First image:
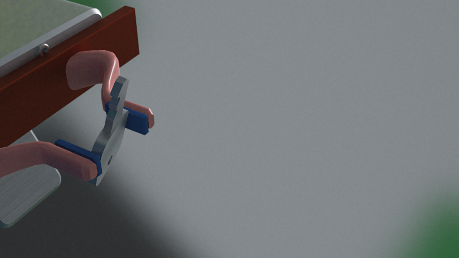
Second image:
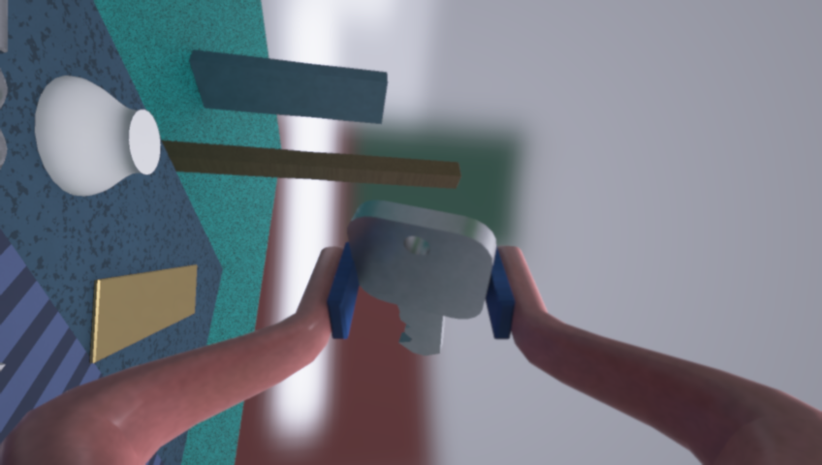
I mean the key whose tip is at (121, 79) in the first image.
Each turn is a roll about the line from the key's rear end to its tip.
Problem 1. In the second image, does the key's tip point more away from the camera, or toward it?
away
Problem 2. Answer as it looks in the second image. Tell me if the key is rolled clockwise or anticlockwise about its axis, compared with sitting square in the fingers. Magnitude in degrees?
16° clockwise
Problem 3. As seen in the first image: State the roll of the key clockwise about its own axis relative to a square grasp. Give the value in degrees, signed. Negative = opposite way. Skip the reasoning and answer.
-16
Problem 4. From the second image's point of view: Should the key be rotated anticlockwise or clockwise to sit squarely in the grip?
anticlockwise
